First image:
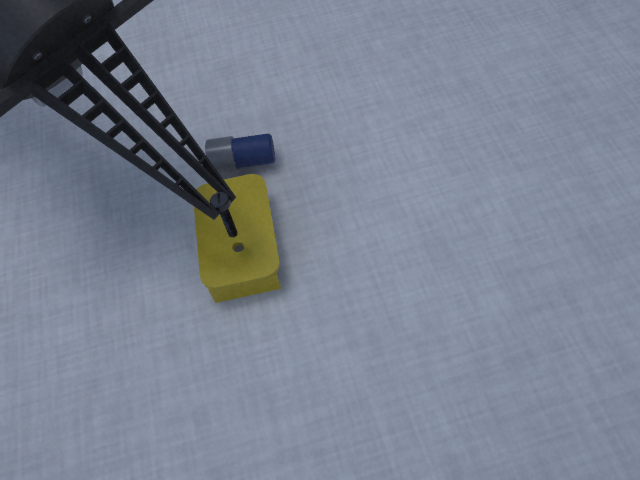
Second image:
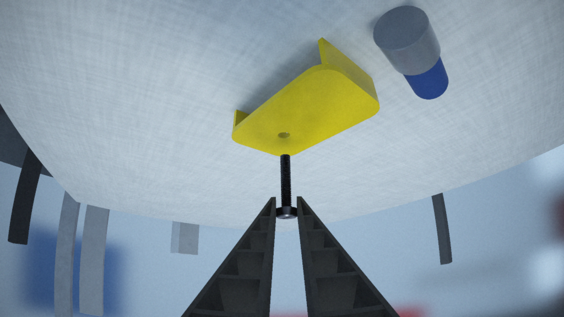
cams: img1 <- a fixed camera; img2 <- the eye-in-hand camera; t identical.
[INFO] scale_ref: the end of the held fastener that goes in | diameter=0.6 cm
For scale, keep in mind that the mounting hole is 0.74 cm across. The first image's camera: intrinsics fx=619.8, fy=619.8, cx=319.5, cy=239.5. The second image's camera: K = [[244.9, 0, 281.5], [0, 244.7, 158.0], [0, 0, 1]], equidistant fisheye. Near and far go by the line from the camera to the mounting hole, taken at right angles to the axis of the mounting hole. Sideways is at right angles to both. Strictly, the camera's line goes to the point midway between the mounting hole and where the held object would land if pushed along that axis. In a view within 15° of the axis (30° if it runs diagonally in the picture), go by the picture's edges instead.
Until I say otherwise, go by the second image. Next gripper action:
It's lined up and straight, so push it straight in.
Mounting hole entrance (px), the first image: (238, 246)
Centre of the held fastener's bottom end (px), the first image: (233, 234)
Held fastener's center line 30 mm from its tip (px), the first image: (221, 205)
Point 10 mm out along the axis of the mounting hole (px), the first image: (234, 238)
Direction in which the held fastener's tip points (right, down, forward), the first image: [0.11, 0.55, 0.83]
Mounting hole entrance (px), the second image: (284, 135)
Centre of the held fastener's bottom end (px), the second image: (285, 155)
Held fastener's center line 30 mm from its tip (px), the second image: (286, 206)
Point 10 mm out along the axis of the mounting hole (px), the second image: (284, 150)
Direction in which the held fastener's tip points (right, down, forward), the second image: [-0.02, -0.91, 0.41]
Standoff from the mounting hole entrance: 13.8 mm
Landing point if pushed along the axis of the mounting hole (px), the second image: (284, 135)
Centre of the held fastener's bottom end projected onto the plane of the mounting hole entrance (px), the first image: (238, 245)
